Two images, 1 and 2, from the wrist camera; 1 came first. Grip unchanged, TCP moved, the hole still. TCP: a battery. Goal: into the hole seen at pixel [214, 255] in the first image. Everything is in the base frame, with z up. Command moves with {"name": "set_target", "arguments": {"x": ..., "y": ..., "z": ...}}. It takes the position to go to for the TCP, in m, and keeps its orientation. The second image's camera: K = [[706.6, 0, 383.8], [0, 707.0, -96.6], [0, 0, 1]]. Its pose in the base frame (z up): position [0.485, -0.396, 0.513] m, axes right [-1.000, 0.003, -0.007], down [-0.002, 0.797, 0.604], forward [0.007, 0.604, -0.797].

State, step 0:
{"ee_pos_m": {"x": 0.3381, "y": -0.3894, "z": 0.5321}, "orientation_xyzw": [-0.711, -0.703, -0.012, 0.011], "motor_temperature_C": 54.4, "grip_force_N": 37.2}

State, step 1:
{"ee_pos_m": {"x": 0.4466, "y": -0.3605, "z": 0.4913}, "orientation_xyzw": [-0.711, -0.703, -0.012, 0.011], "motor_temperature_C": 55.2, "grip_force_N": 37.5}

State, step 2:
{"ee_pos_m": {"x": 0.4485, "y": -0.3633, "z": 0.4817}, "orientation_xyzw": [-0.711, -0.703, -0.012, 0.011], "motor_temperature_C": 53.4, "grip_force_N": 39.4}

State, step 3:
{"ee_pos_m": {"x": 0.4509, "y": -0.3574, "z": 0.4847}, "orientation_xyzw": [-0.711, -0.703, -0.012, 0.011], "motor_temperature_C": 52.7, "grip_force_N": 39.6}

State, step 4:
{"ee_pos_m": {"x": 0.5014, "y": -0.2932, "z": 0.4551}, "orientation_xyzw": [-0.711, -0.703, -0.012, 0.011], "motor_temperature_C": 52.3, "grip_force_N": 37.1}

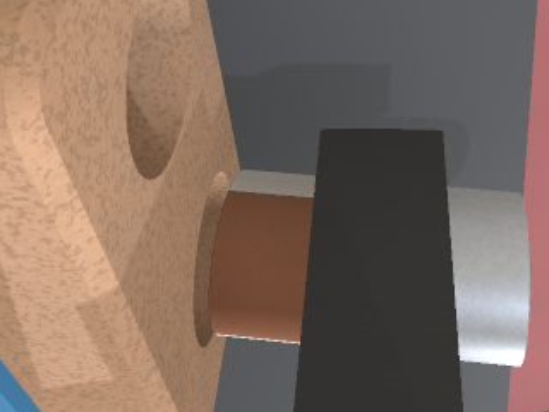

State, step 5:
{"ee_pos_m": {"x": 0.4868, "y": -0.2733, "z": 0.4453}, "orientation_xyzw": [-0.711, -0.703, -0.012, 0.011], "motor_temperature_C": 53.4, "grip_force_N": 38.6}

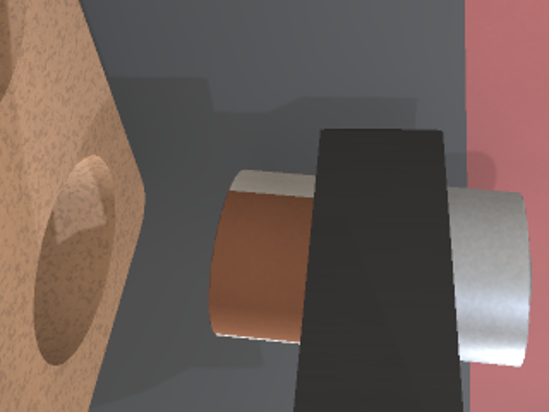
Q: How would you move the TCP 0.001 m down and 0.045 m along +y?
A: {"name": "set_target", "arguments": {"x": 0.4868, "y": -0.2283, "z": 0.4443}}
